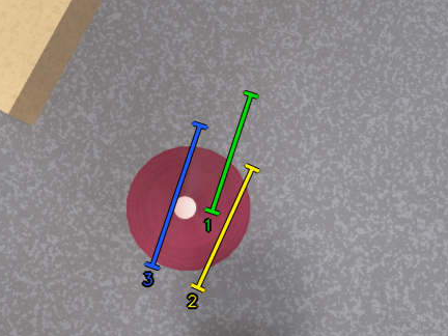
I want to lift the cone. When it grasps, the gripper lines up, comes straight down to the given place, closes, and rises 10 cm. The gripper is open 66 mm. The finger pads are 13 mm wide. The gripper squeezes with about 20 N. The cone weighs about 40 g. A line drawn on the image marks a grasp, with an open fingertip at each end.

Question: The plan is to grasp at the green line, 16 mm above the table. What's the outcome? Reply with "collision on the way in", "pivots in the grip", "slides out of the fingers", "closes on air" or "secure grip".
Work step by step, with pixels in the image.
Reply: Open fingertips: (212, 211) and (250, 94)
Way in: a finger hits the cone at (198, 213).
Answer: collision on the way in
